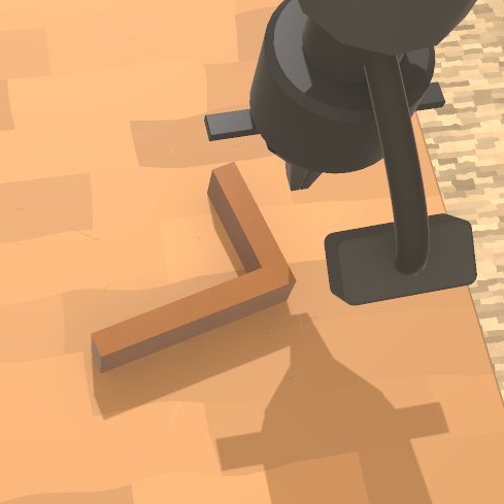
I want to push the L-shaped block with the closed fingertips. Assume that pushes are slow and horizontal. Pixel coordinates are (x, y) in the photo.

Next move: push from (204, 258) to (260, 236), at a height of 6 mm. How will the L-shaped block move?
It slides, and turns clockwise by about 10° (seen from above).
